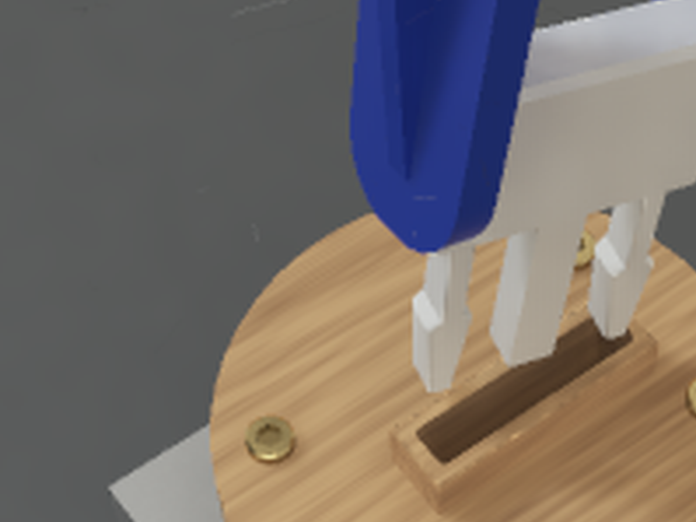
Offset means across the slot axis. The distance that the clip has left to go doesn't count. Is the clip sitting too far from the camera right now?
Yes

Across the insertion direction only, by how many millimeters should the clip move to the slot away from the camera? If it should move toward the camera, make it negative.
-3.4 mm

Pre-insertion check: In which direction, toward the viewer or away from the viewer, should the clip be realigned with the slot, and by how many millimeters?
Toward the viewer, 3.4 mm

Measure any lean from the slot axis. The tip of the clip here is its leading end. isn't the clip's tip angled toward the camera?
yes

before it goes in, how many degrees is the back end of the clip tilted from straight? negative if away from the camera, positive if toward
-5°

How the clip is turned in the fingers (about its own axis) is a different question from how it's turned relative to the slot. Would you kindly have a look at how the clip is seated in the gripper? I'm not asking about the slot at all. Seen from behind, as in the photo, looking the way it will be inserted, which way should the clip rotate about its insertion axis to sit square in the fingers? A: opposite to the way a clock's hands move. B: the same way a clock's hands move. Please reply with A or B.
A

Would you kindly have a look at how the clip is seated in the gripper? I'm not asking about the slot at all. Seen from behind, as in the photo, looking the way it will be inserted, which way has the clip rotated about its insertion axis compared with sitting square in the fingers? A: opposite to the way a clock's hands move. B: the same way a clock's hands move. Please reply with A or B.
B

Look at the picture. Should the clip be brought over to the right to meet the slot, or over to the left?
right

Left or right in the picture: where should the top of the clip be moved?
Left

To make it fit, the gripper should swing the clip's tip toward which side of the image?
Right

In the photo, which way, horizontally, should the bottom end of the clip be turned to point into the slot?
Right

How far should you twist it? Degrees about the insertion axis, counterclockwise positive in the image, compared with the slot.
+13

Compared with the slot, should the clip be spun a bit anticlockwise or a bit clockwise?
anticlockwise

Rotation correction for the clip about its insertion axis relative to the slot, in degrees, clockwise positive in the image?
-13
